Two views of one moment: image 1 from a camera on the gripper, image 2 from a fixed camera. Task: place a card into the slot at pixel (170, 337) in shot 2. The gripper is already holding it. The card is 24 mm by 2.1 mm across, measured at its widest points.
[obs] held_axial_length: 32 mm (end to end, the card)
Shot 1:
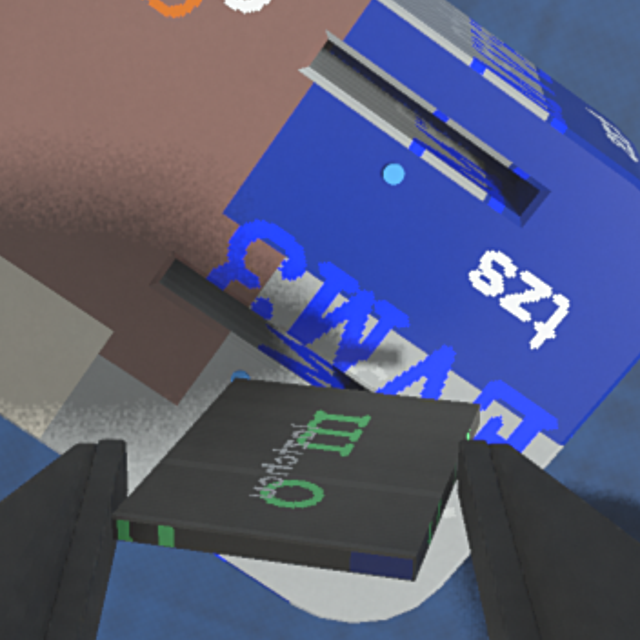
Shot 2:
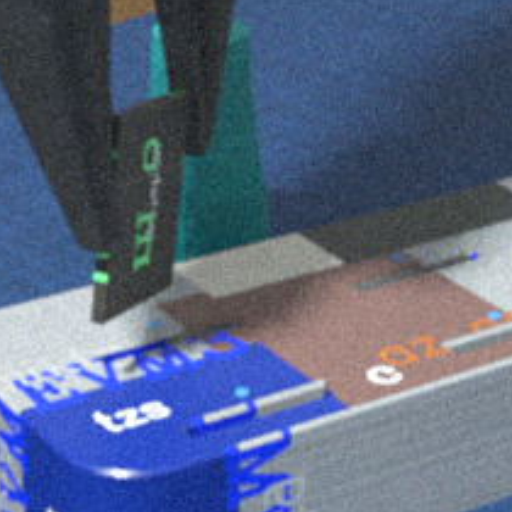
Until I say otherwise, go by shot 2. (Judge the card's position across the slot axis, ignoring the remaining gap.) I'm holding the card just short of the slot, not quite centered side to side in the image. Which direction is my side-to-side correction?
Rightward.

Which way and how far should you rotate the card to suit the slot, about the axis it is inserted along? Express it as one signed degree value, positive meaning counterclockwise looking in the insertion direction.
-34.4°

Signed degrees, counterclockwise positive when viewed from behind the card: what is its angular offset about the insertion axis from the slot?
+34.4

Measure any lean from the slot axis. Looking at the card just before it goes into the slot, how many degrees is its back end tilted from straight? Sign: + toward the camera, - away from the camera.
-7.8°

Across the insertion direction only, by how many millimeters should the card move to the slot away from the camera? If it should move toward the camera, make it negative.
+7.8 mm

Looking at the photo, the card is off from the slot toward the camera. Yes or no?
Yes

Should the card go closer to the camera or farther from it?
Farther

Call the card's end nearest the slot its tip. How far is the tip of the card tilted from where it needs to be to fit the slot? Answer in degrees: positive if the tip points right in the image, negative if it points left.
-6.3°

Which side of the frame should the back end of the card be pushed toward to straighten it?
Left
